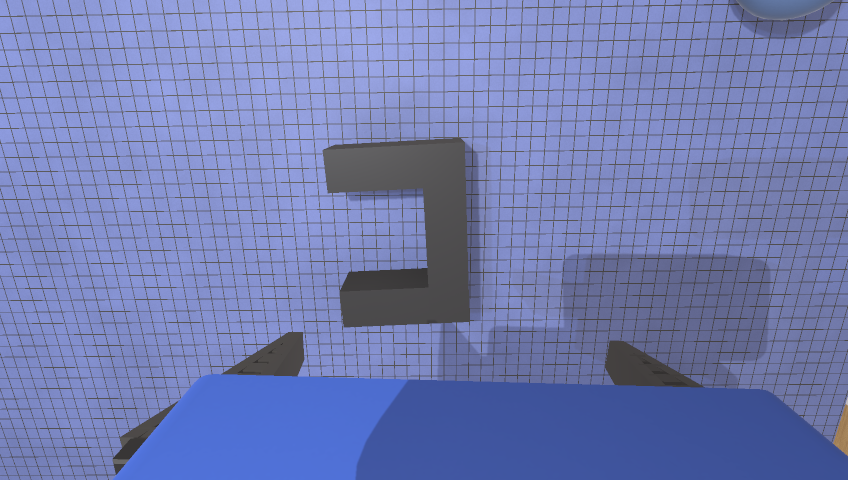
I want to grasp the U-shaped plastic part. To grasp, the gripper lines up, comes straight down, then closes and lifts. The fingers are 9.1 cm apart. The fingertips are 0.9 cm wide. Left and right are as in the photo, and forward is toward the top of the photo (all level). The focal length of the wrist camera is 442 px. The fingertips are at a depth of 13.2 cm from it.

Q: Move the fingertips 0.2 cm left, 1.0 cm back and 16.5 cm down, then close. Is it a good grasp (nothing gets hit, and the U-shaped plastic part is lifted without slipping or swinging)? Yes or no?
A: Yes

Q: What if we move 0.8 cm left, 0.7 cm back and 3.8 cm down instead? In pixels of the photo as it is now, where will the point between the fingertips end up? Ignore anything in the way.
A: (429, 313)

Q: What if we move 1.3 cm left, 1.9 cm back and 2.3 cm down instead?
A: (413, 361)
